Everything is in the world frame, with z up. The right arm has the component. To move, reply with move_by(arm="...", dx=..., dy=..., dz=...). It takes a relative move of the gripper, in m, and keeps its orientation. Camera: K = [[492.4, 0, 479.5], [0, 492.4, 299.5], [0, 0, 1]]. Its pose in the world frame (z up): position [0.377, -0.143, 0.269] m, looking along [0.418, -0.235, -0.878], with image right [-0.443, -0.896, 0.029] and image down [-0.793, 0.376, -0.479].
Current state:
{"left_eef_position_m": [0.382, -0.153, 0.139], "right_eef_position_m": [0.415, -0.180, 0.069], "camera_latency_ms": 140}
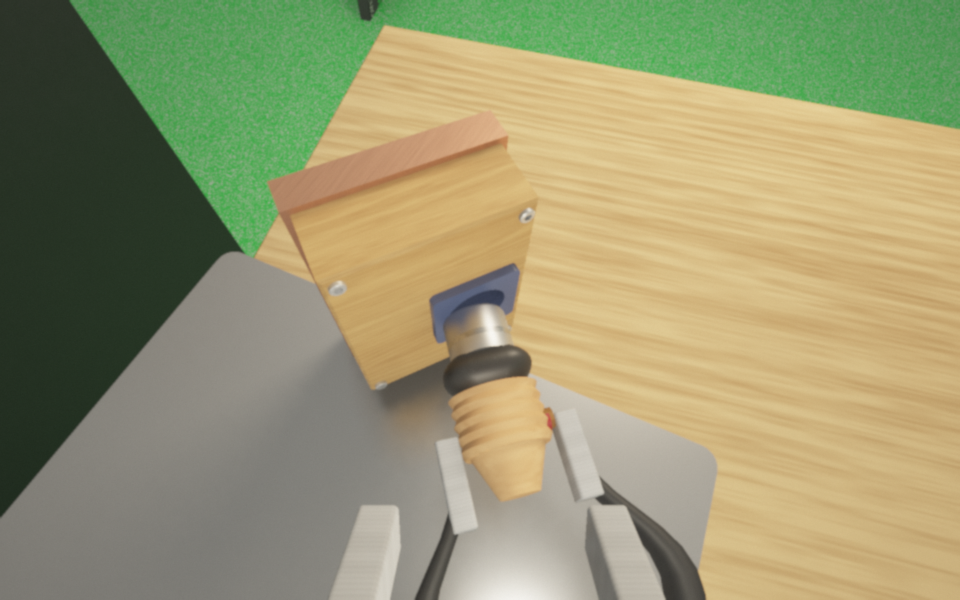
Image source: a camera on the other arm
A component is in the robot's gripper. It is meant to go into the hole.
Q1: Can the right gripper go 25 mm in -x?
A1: move_by(arm="right", dx=-0.025, dy=0.000, dz=0.000)
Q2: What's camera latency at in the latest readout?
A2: 140 ms
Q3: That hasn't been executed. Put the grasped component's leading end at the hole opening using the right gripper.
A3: move_by(arm="right", dx=0.003, dy=-0.003, dz=0.001)
